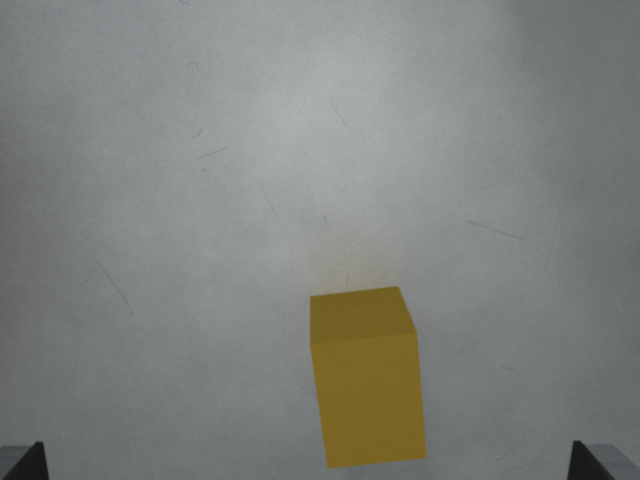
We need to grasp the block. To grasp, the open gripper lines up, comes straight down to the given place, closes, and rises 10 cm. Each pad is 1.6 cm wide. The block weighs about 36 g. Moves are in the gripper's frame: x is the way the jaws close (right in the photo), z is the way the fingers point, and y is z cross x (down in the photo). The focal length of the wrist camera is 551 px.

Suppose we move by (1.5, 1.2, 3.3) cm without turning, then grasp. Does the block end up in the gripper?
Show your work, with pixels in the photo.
Open fingertips: (166, 425) and (564, 424)
Their height above the table: 3.8 cm
Way in: clear.
Between the pads: nothing. They close 0.5 cm short of it.
Answer: No.

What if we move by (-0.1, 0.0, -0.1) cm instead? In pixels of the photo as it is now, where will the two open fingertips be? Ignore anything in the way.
(43, 474) and (564, 473)

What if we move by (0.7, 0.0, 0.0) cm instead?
(85, 472) and (602, 470)

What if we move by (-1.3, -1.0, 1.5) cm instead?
(14, 389) and (488, 388)

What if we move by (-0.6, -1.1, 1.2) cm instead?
(42, 393) and (525, 393)
